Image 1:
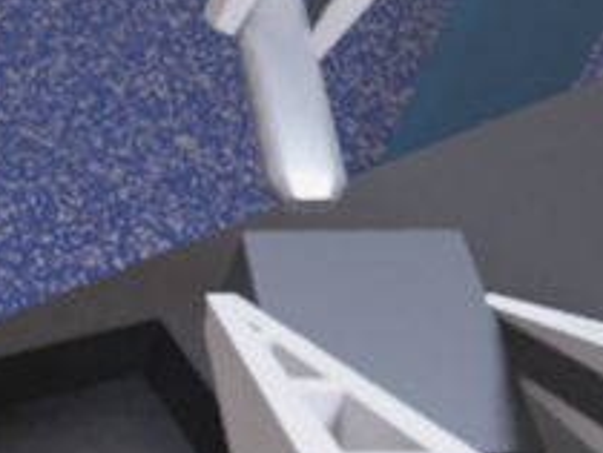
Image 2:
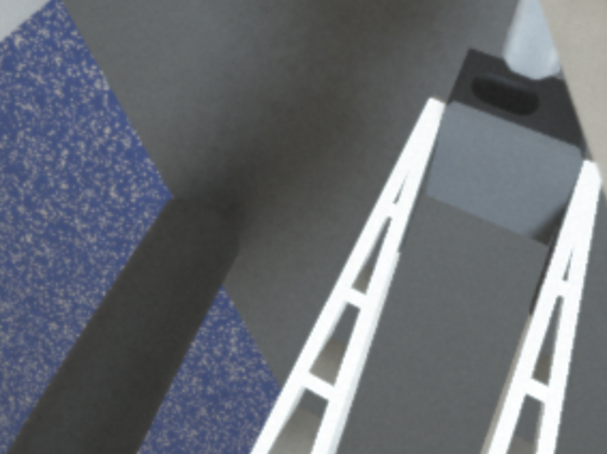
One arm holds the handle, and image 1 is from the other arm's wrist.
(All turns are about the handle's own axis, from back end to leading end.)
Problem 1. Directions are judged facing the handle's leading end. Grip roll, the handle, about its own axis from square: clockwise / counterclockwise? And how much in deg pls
Counterclockwise, 25°
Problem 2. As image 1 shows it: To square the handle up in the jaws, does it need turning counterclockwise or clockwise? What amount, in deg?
Clockwise, 25°
